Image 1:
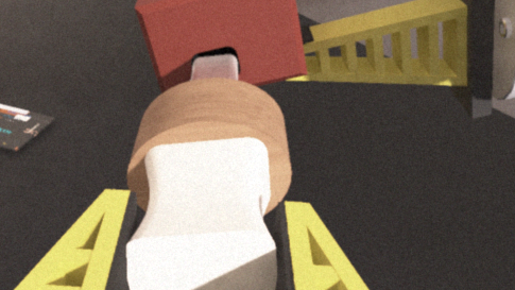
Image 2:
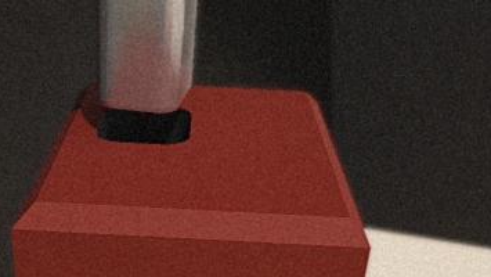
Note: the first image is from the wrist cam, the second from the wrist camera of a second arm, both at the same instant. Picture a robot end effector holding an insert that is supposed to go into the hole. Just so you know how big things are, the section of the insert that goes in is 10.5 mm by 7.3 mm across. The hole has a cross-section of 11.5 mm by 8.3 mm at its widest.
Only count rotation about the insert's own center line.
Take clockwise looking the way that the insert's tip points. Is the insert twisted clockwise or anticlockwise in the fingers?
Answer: Anticlockwise
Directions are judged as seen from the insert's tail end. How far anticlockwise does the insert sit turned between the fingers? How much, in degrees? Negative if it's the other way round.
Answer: 9.9
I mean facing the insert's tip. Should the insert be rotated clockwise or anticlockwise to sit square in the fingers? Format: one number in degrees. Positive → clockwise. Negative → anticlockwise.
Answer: -9.9
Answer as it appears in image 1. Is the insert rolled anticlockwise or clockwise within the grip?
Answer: Anticlockwise
